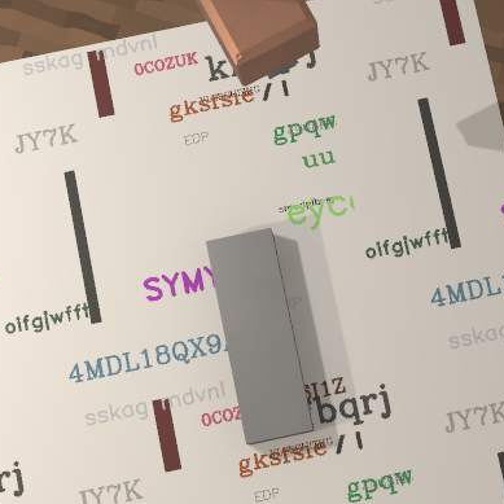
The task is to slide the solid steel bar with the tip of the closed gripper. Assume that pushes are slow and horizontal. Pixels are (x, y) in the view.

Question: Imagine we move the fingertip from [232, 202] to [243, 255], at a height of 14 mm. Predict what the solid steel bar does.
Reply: It slides along with almost no turn.
